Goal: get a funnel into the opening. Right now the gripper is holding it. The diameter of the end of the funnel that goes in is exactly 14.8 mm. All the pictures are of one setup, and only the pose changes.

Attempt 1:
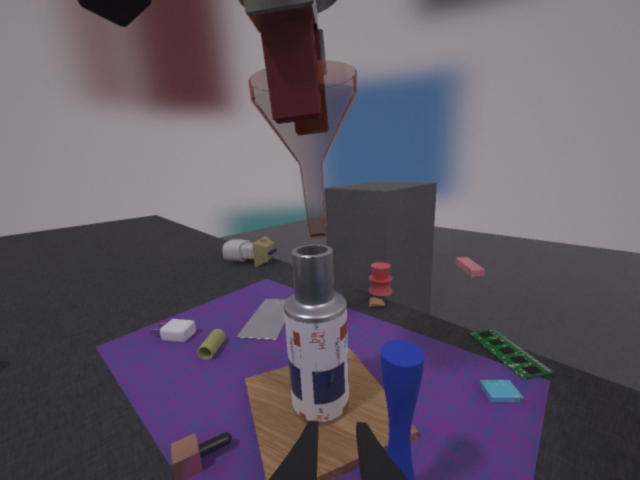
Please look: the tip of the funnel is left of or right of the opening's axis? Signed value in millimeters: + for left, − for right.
-4.5

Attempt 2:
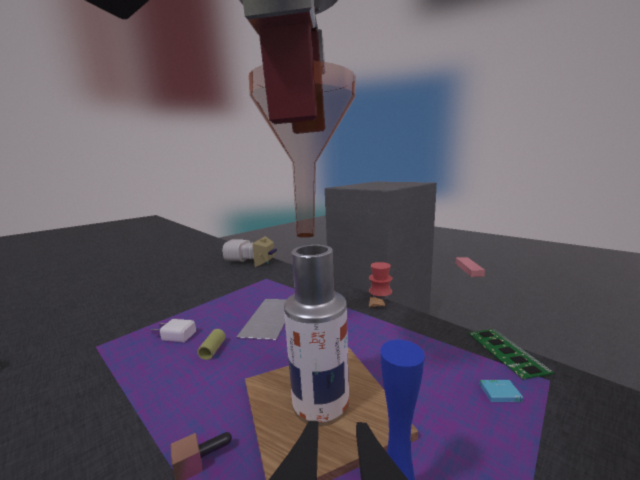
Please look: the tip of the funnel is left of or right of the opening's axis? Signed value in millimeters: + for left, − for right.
3.9
